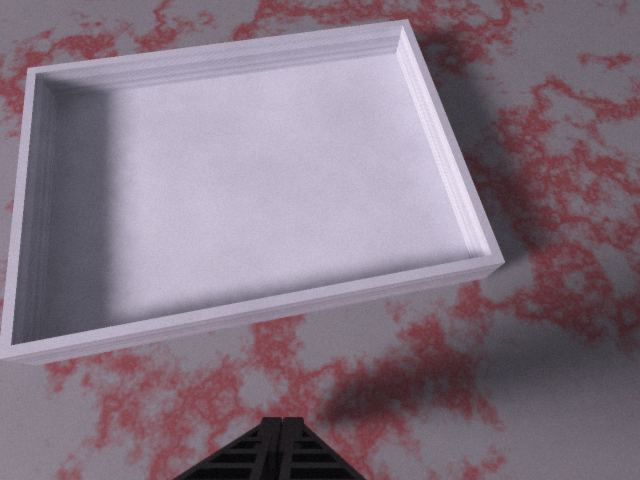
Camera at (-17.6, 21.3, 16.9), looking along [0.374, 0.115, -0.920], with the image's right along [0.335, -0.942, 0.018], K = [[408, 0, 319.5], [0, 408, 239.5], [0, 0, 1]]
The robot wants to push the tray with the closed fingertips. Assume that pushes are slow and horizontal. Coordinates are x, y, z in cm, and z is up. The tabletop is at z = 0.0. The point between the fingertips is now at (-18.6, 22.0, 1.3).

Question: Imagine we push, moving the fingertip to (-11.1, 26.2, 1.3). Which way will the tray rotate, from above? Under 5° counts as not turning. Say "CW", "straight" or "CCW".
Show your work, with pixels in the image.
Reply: The push goes from (282, 435) to (255, 214).
In the image, it goes mostly up.
The center of mass is at (248, 174). Projected to the push's height, it's at (245, 165).
The push's line passes through the center of mass.
Pushing up, through the center of mass, slides it with almost no turn.
Answer: straight
